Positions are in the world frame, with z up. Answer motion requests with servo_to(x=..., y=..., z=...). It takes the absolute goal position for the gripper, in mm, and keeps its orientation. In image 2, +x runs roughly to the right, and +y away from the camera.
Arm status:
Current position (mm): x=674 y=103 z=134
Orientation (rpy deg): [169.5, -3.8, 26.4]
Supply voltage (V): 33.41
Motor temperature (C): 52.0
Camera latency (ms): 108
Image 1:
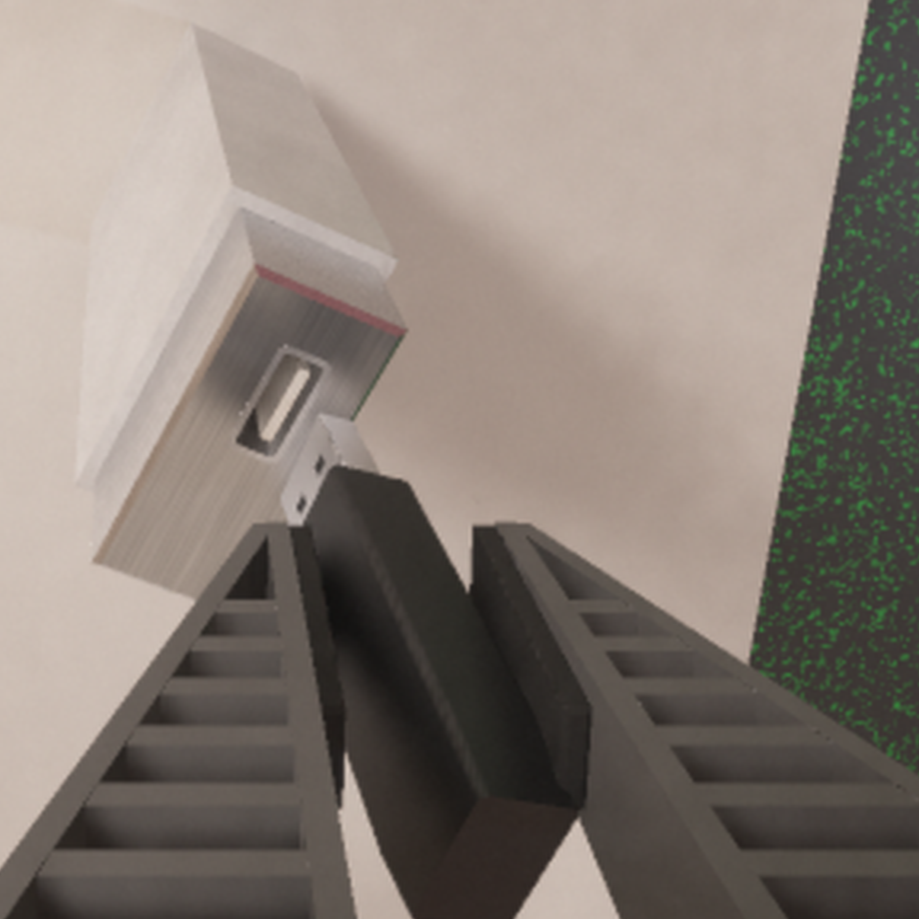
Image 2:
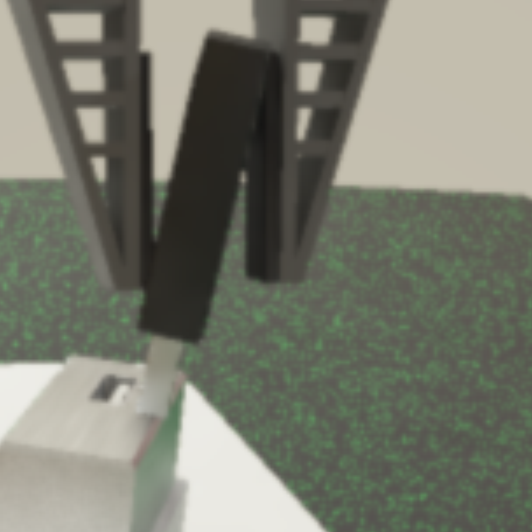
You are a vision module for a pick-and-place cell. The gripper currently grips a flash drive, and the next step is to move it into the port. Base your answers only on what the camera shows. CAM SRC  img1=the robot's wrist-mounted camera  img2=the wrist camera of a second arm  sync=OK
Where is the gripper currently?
x=674 y=103 z=134
